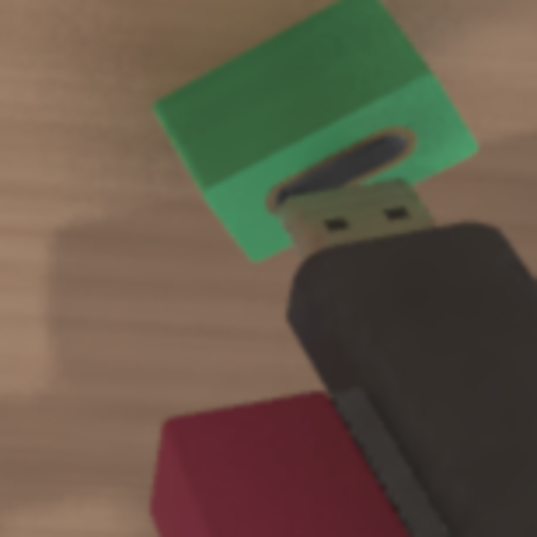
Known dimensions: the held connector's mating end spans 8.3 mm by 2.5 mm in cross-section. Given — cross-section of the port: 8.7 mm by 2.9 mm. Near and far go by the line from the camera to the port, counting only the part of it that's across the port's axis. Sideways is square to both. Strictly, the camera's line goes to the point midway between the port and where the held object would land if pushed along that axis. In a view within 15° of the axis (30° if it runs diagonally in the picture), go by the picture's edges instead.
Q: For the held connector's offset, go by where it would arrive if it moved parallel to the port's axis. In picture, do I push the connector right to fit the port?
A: Yes
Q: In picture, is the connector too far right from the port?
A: No
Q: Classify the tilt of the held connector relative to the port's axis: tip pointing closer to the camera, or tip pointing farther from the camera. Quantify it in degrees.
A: 2° farther
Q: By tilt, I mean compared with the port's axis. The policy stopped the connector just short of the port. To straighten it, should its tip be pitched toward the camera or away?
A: Its tip should be pitched toward the camera.
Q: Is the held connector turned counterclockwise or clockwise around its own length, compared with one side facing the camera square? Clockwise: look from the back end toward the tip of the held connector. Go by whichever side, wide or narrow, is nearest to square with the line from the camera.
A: clockwise
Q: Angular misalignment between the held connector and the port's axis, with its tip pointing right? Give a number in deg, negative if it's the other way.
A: 0
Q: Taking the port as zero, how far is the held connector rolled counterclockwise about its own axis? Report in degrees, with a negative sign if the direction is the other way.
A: -28
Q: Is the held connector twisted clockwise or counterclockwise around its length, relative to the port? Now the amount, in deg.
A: 28° clockwise
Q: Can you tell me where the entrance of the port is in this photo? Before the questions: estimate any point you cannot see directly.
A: [339, 172]
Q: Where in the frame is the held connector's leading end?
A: [341, 198]
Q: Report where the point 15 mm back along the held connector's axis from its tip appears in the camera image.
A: [447, 364]
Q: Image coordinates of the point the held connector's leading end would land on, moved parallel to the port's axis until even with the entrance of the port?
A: [327, 176]
